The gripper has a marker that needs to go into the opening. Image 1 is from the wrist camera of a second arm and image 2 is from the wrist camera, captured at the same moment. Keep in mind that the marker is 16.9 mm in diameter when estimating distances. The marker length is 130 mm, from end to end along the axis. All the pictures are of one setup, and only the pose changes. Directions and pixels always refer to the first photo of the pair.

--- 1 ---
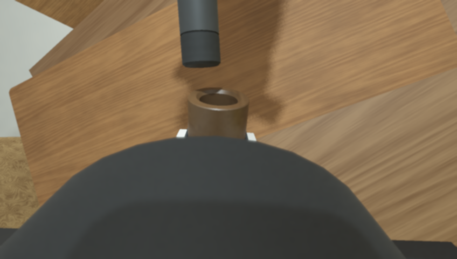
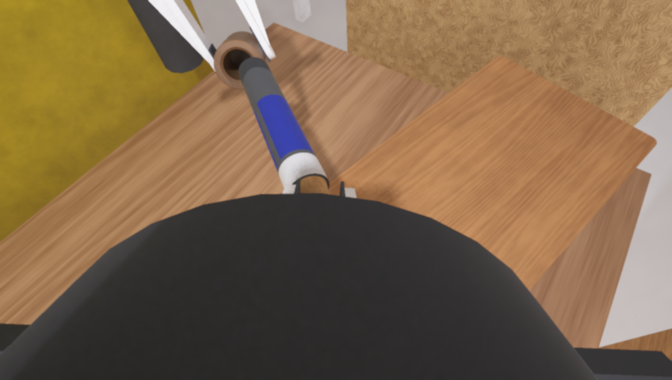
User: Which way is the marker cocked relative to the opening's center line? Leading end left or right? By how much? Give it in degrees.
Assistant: right, 6°
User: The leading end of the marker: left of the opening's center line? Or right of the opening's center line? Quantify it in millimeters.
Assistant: left, 8 mm
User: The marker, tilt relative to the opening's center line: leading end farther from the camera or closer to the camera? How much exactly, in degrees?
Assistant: closer, 21°

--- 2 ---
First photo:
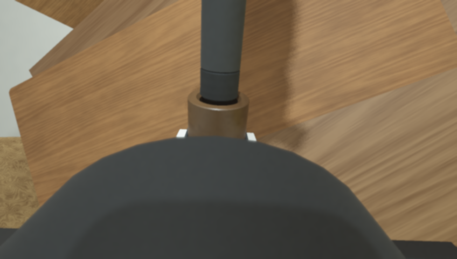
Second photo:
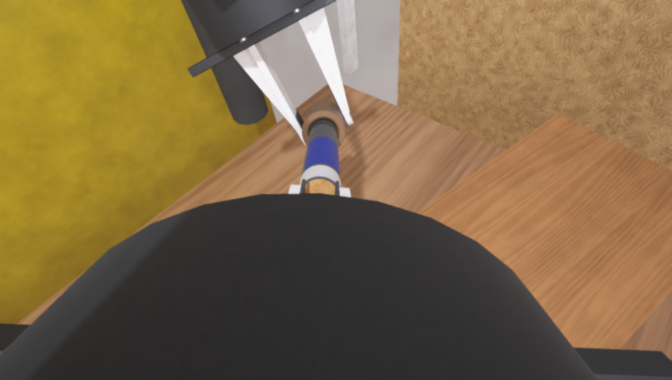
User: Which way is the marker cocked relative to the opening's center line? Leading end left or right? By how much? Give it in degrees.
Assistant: 0°
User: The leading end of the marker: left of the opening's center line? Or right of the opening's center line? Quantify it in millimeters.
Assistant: 0 mm
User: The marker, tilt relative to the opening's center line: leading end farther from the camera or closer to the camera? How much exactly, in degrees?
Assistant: 0°

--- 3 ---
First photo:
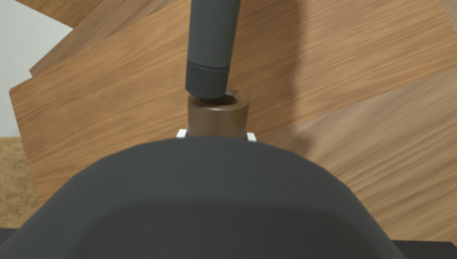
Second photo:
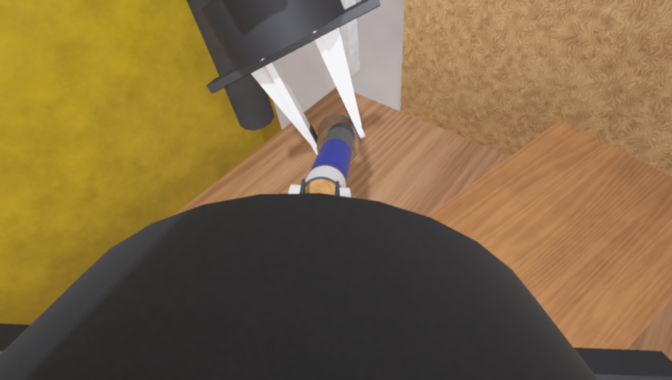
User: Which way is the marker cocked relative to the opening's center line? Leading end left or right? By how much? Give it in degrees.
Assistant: left, 5°
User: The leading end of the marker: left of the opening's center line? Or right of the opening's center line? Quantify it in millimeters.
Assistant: left, 6 mm
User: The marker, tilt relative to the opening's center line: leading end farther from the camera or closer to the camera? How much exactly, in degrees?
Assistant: farther, 4°
